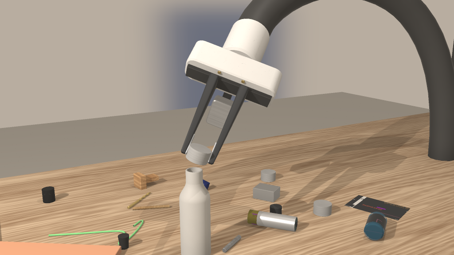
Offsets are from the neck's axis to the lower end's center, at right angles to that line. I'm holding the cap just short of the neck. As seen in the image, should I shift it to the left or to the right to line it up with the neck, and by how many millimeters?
To the left, 3.1 mm

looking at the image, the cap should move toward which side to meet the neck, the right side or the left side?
the left side

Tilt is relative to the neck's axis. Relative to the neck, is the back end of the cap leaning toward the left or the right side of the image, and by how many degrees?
Toward the right side, 20.3 degrees
